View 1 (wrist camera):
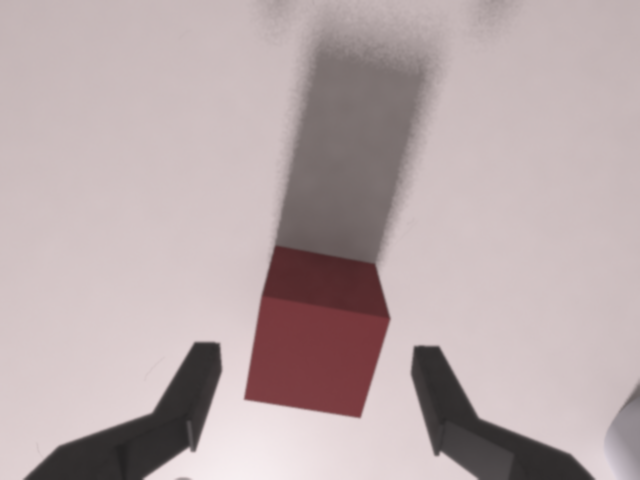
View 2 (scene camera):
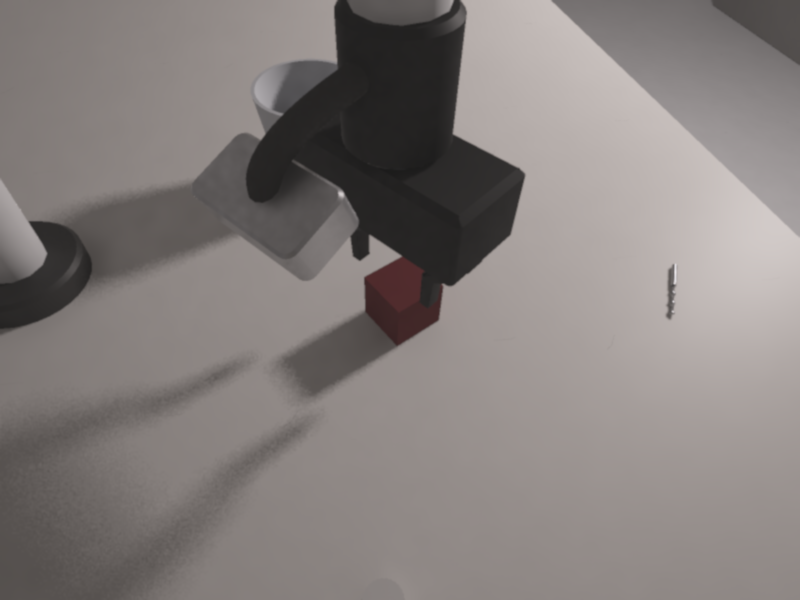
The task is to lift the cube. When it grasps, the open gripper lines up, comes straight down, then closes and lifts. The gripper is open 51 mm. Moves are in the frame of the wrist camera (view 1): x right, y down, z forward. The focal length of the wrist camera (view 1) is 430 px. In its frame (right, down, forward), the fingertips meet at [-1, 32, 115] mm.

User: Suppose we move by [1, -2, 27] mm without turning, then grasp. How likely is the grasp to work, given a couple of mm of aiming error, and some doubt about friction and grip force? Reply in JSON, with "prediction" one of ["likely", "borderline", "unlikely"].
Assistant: {"prediction": "likely"}

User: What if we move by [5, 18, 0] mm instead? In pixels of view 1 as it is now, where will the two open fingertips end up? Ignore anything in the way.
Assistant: [239, 424] and [428, 427]

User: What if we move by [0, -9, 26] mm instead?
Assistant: [239, 308] and [394, 311]
